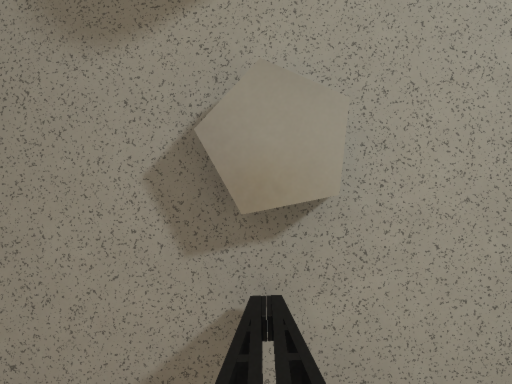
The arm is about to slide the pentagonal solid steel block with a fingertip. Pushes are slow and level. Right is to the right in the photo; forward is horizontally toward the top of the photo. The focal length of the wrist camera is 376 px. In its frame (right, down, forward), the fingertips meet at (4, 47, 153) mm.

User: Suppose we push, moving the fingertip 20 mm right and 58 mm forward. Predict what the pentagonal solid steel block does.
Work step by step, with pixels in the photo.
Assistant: The push goes from (266, 307) to (314, 166).
In the photo, it goes mostly up.
The center of mass is at (275, 142).
The push's line passes right of the center of mass.
Pushing up, right of the center of mass, turns it counterclockwise.
Answer: It slides, and turns counterclockwise by about 20° (seen from above).

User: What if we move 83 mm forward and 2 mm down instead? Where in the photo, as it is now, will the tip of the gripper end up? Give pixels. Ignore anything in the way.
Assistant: (266, 107)
